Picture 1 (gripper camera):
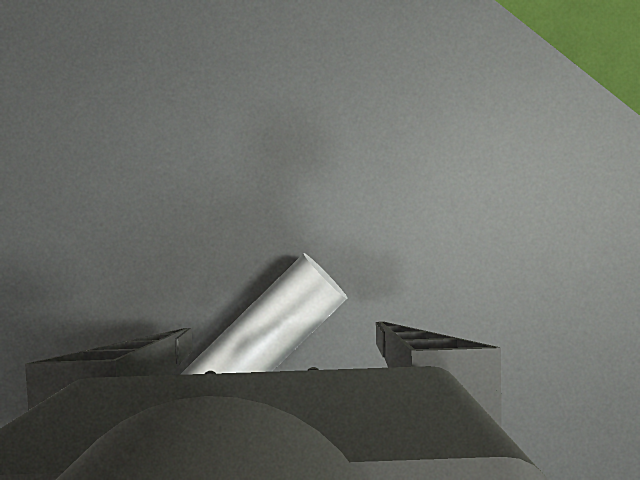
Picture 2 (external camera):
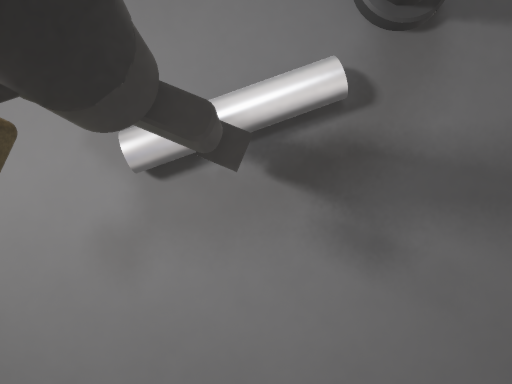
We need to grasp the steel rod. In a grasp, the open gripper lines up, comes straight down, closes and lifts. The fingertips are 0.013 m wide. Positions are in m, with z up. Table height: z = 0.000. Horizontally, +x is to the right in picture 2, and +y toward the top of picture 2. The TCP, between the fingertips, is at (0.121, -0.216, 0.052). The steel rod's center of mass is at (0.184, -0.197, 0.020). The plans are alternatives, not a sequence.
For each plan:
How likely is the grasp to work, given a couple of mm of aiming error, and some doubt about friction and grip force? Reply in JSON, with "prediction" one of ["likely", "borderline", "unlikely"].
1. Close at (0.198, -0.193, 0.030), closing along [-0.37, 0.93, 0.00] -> {"prediction": "unlikely"}
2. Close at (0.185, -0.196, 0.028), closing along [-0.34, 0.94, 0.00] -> {"prediction": "unlikely"}
